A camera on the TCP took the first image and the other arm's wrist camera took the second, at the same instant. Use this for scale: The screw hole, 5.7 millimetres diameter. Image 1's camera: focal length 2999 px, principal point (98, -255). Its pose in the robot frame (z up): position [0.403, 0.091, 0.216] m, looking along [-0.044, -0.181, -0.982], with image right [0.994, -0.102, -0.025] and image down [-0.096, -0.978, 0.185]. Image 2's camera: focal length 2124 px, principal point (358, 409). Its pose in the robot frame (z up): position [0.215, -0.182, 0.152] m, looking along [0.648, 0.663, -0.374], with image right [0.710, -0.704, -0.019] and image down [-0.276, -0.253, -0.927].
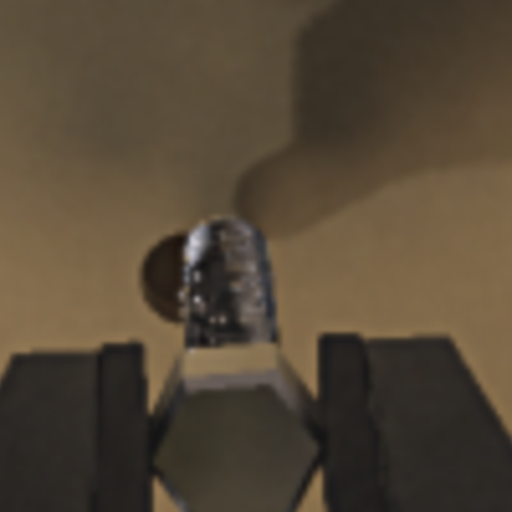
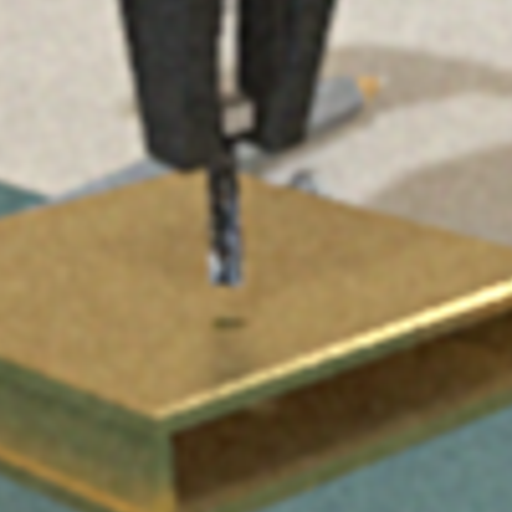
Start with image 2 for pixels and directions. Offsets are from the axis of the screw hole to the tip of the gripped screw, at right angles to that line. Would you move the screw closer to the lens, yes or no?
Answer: Yes

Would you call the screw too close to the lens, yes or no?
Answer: No

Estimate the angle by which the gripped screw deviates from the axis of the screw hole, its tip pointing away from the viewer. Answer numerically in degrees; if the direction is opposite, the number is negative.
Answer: 0
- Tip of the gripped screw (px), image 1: (227, 257)
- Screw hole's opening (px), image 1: (188, 279)
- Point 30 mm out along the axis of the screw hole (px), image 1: (190, 506)
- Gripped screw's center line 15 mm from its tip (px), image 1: (232, 361)
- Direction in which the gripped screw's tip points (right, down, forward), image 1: [0.03, -0.18, 0.98]
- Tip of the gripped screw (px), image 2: (227, 283)
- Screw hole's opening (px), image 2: (229, 323)
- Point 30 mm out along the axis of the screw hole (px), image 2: (219, 112)
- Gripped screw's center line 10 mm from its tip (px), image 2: (223, 214)
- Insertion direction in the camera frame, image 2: [0.02, 0.93, 0.37]
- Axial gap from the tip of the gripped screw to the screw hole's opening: 4.7 mm
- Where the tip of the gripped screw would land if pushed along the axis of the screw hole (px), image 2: (228, 315)
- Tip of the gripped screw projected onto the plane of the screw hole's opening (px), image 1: (225, 228)
